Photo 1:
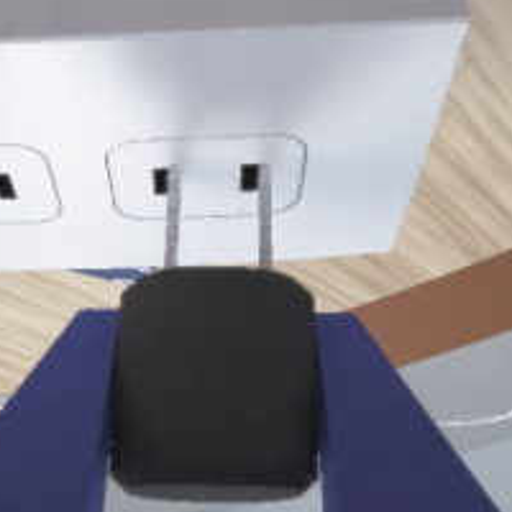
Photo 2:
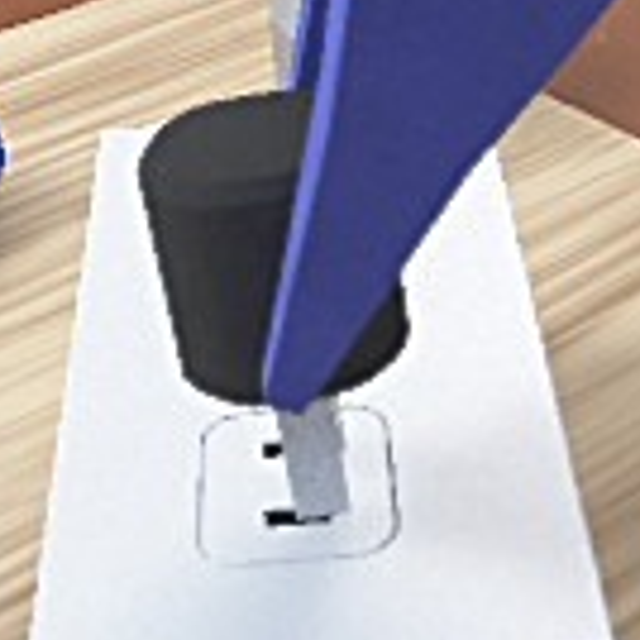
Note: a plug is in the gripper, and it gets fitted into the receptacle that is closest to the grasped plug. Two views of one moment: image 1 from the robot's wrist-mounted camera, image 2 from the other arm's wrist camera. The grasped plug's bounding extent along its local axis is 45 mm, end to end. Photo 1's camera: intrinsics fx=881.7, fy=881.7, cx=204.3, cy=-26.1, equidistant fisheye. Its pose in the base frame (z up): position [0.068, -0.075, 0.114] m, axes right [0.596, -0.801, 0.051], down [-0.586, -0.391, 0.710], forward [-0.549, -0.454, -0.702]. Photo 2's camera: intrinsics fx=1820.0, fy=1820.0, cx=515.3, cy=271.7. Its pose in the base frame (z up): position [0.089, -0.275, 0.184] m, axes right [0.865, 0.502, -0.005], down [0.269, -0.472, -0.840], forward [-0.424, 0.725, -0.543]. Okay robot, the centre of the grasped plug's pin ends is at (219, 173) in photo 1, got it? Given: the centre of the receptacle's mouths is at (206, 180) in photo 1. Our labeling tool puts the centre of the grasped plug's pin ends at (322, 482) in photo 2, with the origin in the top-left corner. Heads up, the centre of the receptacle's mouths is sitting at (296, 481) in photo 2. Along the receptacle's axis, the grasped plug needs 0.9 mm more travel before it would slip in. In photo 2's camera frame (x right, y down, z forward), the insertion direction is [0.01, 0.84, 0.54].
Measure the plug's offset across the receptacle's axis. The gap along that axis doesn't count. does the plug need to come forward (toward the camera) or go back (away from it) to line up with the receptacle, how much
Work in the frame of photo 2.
back, 2 mm

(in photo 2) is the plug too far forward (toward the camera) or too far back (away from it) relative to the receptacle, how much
too far forward, 2 mm

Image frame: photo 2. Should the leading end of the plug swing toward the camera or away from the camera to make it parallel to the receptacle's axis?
away

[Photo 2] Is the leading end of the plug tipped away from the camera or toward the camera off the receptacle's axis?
toward

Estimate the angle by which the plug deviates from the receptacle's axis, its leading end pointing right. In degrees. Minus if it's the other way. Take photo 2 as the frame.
5
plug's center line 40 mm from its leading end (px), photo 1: (214, 454)
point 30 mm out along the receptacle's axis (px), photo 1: (219, 375)
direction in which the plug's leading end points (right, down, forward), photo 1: [0.02, -0.77, 0.64]
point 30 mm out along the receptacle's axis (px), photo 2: (277, 267)
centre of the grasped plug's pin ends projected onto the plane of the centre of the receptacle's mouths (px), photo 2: (323, 488)
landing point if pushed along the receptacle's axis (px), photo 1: (219, 168)
